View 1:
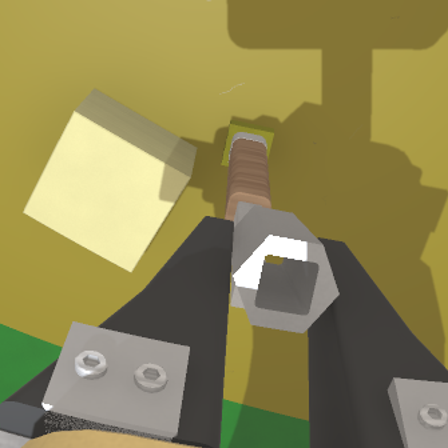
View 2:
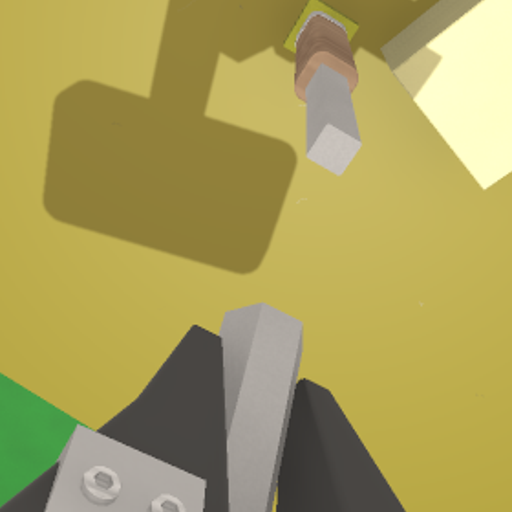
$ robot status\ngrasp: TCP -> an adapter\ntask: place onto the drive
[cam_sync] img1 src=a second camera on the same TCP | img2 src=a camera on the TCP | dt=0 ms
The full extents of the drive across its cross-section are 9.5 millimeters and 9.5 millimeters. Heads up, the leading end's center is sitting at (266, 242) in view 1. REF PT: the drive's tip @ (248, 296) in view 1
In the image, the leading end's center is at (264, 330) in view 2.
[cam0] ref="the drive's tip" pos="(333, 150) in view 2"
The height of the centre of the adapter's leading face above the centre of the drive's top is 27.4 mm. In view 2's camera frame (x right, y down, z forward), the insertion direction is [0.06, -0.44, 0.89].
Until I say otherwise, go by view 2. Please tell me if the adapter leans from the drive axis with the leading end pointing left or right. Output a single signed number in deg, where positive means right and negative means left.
+9
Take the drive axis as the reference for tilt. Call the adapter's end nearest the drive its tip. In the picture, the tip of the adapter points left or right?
right
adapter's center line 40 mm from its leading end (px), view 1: (284, 280)
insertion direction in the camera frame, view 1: [-0.04, -0.29, 0.96]
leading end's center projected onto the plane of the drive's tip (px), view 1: (263, 195)
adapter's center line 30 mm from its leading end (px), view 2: (233, 458)
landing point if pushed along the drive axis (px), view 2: (270, 266)
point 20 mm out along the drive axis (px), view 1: (248, 335)
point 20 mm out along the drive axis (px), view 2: (337, 184)
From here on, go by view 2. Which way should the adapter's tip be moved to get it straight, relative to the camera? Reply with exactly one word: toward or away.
away
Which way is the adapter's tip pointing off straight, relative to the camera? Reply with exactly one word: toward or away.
toward
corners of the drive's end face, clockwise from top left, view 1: (236, 280), (267, 286), (260, 311), (230, 306)
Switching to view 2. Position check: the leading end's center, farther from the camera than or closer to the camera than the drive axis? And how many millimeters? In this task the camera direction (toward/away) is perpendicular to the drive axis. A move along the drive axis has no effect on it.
farther, 31 mm
